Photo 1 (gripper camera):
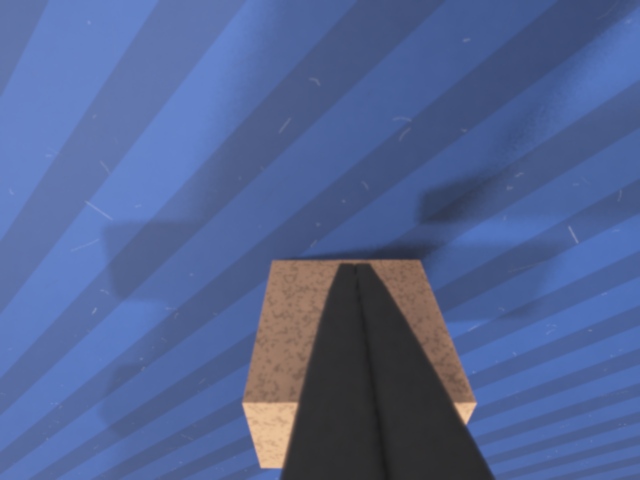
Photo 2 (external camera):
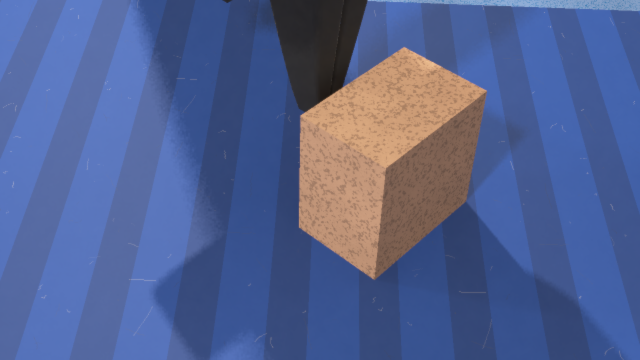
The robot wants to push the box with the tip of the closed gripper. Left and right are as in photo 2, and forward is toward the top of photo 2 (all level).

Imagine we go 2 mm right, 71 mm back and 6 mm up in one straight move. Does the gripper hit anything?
Yes
